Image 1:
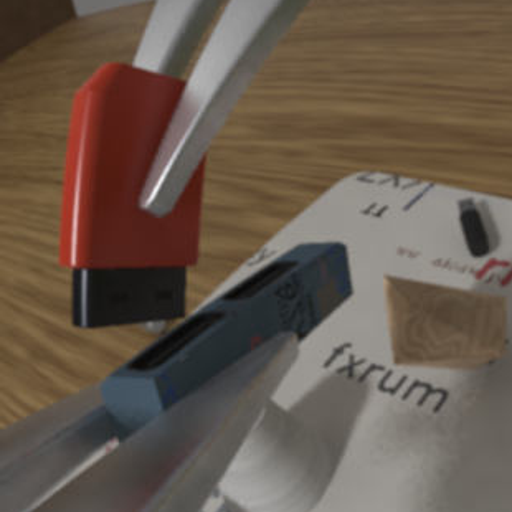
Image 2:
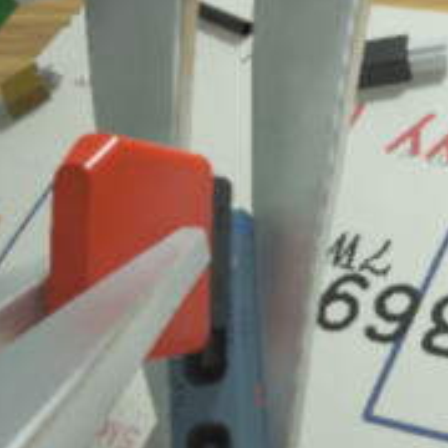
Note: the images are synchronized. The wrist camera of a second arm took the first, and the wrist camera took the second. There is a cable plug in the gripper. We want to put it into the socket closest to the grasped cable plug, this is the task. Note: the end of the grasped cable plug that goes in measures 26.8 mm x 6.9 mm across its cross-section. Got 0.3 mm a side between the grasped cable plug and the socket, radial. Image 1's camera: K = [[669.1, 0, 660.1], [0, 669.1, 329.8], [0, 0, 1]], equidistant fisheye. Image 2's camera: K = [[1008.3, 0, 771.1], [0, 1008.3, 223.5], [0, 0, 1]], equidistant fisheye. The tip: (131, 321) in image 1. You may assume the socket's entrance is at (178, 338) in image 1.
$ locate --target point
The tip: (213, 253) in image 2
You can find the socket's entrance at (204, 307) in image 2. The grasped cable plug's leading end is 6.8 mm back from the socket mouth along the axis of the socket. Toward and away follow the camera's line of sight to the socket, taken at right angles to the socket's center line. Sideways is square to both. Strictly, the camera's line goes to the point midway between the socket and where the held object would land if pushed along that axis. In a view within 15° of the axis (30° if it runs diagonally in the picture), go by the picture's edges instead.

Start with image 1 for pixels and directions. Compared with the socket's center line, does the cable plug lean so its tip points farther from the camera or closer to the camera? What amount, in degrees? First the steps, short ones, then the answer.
If it were straight, the cable plug would be seen about 74° from end-on
It's seen about 83° from end-on
Its back end leans 83 - 74 = 9° farther from the camera, so its tip points closer to the camera
So: Closer, 9°
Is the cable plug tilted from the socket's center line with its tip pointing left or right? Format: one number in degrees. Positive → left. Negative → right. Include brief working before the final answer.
Tip at (131, 321)
30 mm back along its center line: (139, 161)
If it were straight, that would be at (100, 164)
The difference has a component of 39.5 px right
At about 5.02 px/mm, that's 39.5 / 5.02 = 7.9 mm
Its back end leans asin(7.9 / 30) = 15° that way, so its tip points left
So: 15
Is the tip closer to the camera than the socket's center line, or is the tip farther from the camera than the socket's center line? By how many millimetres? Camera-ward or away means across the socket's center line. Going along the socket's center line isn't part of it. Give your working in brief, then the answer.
Image 1: tip at (131, 321), socket at (178, 338)
Image 2: tip at (213, 253), socket at (204, 307)
Let g be the gap along the axis, d the offset away from image 1's camera, and s the offset to the right in image 1
s ≈ -8.7 mm
In image 1 it looks 5.7 mm out along the axis: 0.95 g + 0.31 d + 0.01 s = 5.7
In image 2 it looks 3.6 mm out along the axis: 0.48 g - 0.86 d + 0.15 s = 3.6
Solving: g = 6.7 mm, d = -1.9 mm
So: Closer, 1.9 mm
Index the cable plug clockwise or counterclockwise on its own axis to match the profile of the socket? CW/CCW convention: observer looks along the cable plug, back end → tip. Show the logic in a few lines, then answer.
Across its tip, its midline runs from (77, 327) to (179, 316)
Matched to the socket, that would run from (84, 328) to (172, 315)
So it's rolled about 10° clockwise
So: Counterclockwise
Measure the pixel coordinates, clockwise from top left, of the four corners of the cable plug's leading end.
(68, 325), (169, 315), (189, 317), (87, 329)
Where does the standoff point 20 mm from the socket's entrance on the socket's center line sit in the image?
(156, 241)
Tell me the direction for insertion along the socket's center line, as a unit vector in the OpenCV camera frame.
[-0.01, 0.92, 0.39]
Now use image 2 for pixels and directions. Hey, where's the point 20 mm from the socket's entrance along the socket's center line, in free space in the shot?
(157, 275)
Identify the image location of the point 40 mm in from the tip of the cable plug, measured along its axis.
(93, 251)
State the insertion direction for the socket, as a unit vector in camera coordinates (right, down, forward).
[-0.12, 0.33, 0.94]
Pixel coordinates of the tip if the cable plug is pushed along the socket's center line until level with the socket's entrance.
(227, 264)
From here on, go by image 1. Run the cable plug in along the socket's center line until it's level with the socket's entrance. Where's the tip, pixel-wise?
(140, 354)
